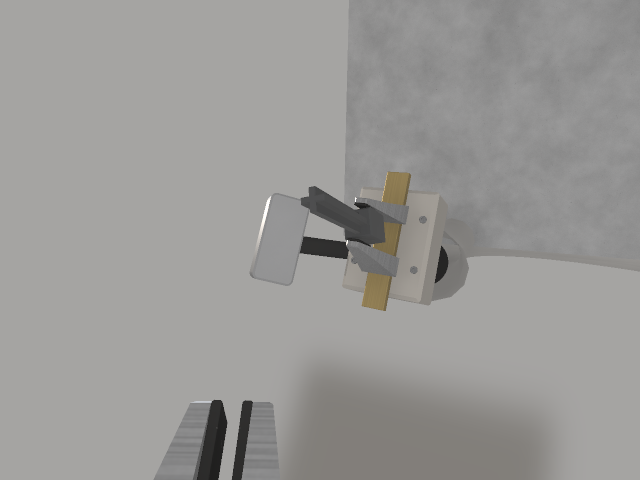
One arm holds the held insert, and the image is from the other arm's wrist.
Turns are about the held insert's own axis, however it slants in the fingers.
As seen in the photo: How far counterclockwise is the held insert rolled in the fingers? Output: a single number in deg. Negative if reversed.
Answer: 16
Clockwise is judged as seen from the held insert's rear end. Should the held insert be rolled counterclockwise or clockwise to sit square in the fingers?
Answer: counterclockwise
